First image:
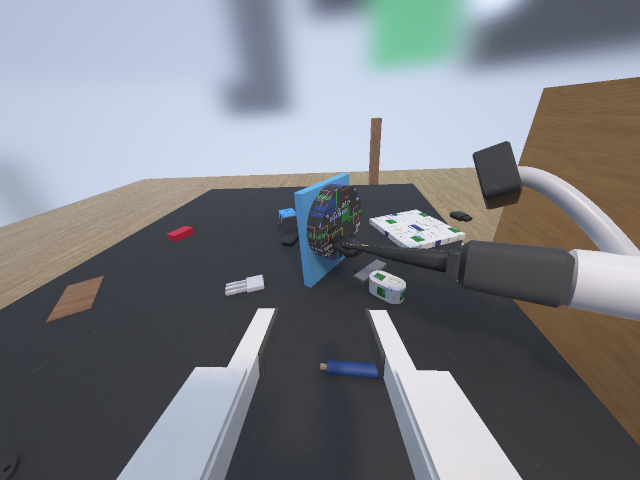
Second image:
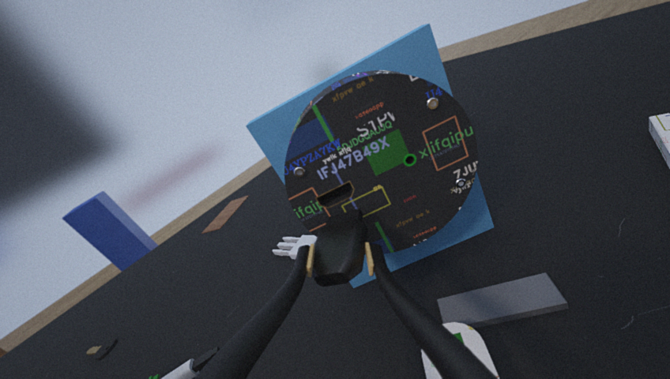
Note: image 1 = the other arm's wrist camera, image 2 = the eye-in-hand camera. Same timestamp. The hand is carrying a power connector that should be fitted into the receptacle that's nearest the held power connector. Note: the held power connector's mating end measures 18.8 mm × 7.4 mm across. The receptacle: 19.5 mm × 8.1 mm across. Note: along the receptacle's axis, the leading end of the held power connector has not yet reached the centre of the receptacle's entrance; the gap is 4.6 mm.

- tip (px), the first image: (335, 239)
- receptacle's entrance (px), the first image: (332, 230)
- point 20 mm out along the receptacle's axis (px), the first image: (345, 233)
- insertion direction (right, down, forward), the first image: [-0.80, -0.24, 0.55]
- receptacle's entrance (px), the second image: (336, 196)
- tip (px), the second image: (346, 217)
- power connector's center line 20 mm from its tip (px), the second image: (339, 244)
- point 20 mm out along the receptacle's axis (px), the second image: (339, 215)
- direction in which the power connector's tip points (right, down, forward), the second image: [0.19, -0.57, 0.80]
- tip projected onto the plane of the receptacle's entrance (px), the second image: (345, 213)
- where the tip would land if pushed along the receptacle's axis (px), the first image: (332, 238)
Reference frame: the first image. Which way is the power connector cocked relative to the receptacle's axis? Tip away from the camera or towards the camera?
away
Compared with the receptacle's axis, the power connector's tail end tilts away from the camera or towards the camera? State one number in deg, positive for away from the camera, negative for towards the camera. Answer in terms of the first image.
-14
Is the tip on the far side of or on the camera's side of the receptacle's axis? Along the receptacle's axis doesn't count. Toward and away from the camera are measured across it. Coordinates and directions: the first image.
far side
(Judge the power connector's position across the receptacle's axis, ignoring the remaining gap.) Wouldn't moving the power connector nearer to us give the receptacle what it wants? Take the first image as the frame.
Yes
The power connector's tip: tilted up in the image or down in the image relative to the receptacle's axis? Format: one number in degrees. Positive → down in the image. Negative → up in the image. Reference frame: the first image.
-11
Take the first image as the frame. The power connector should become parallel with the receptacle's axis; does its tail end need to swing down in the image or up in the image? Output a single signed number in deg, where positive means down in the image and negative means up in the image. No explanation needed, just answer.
-11
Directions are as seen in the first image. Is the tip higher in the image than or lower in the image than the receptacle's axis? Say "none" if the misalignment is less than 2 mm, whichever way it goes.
lower
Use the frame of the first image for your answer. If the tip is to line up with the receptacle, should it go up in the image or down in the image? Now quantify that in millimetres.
10.1 mm up
